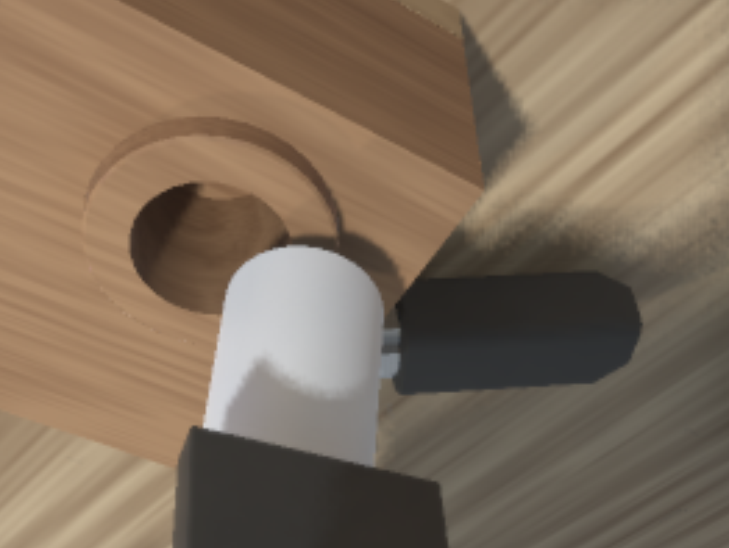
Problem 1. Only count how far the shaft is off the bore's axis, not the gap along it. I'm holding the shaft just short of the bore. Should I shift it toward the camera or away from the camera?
I should shift it toward the camera.

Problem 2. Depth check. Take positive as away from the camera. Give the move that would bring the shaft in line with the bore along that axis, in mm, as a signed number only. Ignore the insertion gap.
-4

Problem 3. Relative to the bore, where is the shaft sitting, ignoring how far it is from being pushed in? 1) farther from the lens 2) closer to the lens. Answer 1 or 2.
1

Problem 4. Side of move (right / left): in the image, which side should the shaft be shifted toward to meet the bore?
Left

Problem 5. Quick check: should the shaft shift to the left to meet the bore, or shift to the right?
It should shift to the left.

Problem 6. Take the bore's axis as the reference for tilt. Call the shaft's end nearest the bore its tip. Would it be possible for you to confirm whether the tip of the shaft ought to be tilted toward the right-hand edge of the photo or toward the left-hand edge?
It ought to be tilted toward the left-hand edge.

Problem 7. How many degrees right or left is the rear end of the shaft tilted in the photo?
5° left.
